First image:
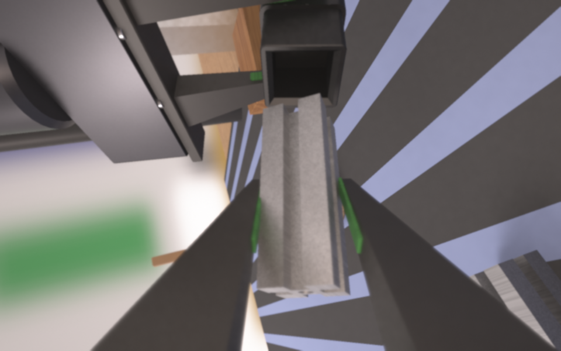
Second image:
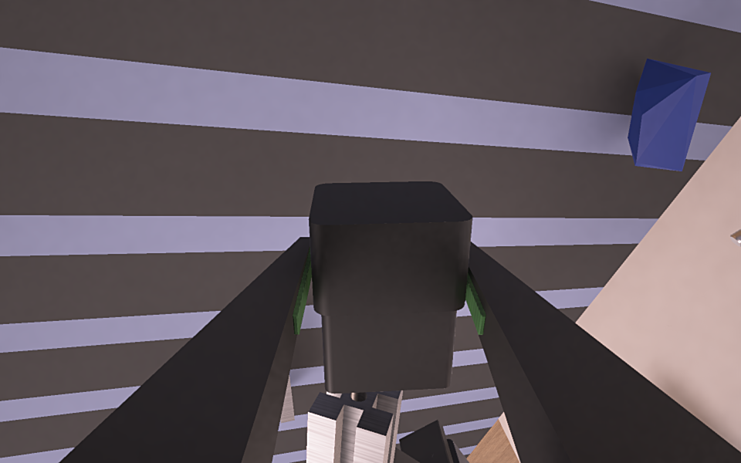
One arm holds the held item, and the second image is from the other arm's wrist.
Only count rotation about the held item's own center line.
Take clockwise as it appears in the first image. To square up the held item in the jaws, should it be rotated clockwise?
Yes
